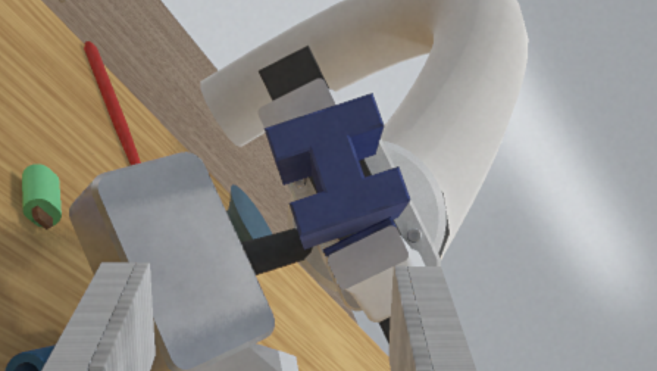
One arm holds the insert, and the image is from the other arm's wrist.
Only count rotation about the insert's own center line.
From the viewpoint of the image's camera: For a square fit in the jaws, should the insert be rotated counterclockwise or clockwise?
counterclockwise
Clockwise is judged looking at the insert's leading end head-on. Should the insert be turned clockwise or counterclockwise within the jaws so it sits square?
counterclockwise
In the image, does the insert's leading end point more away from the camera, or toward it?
toward
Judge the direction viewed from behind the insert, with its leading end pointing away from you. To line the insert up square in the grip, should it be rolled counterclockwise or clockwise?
clockwise
